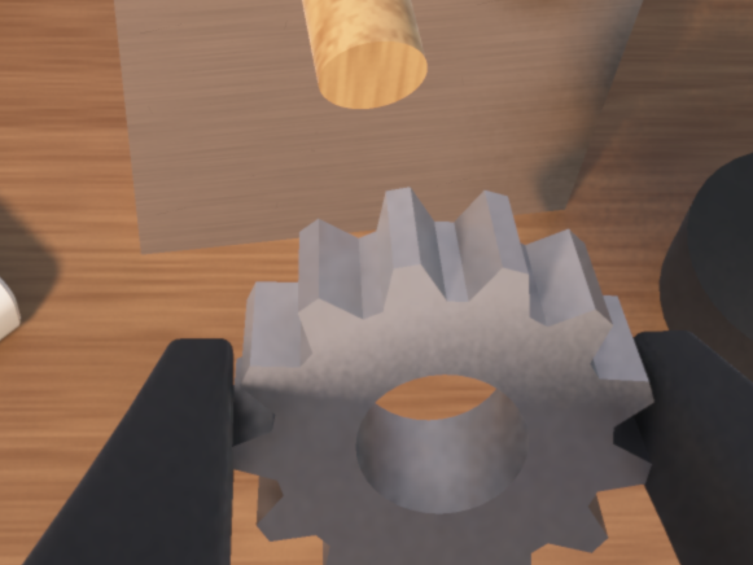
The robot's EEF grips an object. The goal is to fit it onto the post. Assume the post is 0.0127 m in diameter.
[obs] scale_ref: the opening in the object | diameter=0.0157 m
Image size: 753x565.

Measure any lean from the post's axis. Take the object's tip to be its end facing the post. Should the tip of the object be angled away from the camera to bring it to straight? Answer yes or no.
no
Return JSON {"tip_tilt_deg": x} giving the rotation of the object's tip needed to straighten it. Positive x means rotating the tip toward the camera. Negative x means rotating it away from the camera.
{"tip_tilt_deg": 30.5}
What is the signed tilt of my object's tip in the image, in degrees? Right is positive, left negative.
2.8°
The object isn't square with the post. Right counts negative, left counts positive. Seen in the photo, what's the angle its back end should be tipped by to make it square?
-2.8°
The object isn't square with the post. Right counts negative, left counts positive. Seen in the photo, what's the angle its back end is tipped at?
2.8°
